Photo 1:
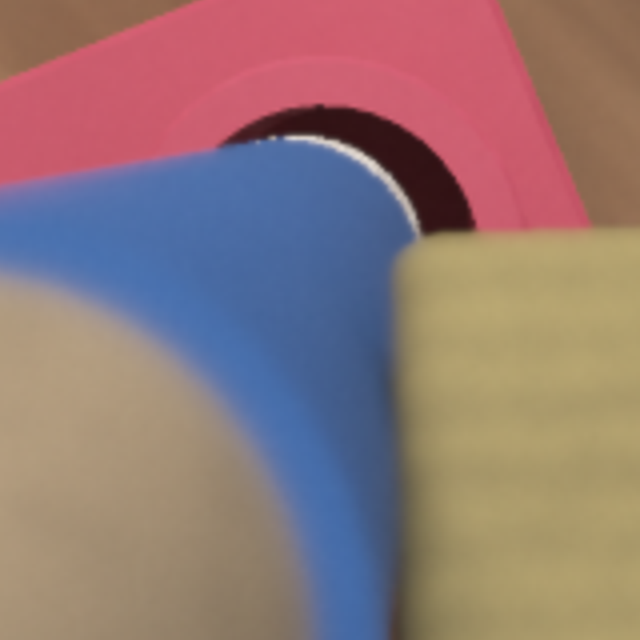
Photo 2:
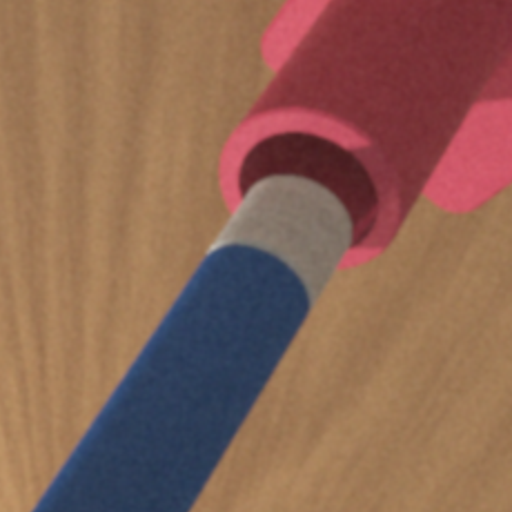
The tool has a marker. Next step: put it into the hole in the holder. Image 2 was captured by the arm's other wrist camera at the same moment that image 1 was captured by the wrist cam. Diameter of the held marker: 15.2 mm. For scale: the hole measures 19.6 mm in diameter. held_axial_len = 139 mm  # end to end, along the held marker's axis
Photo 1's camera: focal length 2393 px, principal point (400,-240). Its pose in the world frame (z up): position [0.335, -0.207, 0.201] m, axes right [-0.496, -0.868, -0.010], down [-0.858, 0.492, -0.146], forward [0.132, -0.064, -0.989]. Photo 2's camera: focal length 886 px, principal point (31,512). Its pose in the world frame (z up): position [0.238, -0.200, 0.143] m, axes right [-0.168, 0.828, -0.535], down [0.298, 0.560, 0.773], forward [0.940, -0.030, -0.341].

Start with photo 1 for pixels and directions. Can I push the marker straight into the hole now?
Yes. It's lined up and straight, so slide it straight in.
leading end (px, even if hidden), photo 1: (298,263)
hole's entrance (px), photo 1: (322,265)
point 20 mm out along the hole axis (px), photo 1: (306,289)
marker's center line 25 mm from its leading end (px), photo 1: (269,295)
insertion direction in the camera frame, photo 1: [0.01, 0.15, 0.99]
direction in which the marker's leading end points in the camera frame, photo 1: [0.02, 0.14, 0.99]
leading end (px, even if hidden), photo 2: (299,218)
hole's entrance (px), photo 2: (305,196)
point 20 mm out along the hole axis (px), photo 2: (237,299)
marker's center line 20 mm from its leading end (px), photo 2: (231,324)
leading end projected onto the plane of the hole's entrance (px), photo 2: (308,204)
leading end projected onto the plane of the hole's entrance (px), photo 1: (301,260)
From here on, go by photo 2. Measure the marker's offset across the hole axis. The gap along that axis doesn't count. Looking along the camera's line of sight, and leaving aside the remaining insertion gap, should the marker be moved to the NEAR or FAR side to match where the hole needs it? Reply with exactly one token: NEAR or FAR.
NEAR
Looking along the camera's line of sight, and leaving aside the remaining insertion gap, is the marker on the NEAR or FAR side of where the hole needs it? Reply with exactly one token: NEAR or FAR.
FAR
